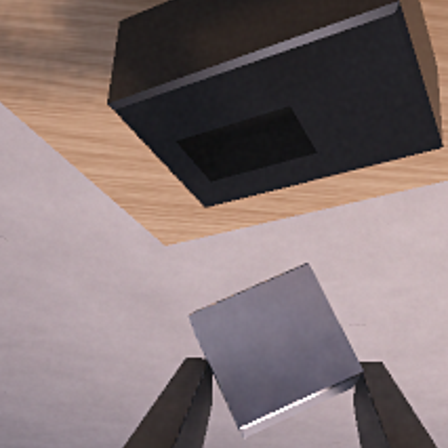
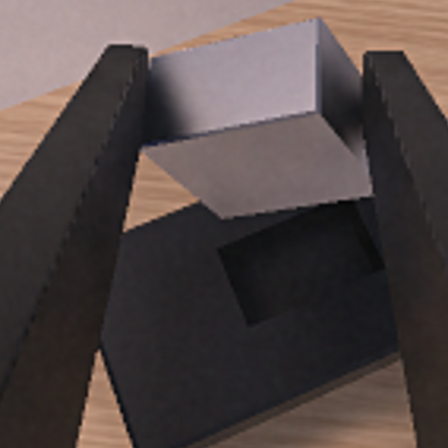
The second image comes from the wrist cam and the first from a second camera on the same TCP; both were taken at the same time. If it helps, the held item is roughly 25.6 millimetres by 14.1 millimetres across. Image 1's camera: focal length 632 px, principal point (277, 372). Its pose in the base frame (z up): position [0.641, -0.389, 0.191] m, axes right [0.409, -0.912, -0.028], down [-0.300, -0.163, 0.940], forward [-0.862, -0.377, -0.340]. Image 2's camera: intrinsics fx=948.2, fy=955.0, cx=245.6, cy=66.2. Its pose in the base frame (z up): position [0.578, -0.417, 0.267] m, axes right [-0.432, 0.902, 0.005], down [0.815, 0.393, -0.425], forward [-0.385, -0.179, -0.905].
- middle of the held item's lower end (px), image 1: (249, 299)
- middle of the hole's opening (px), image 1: (247, 147)
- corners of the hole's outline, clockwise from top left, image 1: (175, 141), (290, 105), (317, 152), (210, 181)
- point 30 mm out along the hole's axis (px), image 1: (240, 272)
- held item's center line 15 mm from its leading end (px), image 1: (280, 364)
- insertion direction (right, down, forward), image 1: [0.03, -0.94, 0.34]
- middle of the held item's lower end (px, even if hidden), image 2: (302, 163)
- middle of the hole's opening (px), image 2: (300, 258)
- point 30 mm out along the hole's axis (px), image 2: (312, 208)
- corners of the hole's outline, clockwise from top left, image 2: (216, 248), (349, 193), (386, 268), (248, 327)
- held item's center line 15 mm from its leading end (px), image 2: (259, 116)
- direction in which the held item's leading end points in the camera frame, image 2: [0.44, 0.50, 0.75]
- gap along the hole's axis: 33 mm
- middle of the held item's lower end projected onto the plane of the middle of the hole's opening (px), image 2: (291, 225)
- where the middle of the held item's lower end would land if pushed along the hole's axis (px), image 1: (255, 165)

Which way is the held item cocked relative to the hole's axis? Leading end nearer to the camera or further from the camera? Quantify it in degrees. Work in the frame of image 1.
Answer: 6° nearer

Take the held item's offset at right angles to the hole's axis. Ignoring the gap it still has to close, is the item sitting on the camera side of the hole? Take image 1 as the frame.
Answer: No

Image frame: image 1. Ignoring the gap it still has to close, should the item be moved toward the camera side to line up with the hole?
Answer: Yes

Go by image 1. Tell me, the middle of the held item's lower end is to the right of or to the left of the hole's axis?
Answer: right

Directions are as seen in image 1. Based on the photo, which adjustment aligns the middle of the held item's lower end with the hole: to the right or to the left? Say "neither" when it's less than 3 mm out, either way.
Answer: neither

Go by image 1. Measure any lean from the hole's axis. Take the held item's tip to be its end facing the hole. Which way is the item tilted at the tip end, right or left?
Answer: Left

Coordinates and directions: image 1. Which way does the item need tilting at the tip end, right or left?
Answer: Right

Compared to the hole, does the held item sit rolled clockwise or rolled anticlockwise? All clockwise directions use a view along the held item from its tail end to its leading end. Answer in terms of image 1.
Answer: clockwise

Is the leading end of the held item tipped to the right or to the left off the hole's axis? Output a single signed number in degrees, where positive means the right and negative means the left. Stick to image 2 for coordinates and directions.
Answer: +28

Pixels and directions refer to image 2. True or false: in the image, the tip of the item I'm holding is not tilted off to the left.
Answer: True

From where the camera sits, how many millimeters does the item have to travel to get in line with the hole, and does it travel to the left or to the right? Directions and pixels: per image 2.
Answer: 3 mm, to the right

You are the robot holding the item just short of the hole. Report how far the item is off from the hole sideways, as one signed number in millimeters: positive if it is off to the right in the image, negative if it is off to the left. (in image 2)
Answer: -3 mm
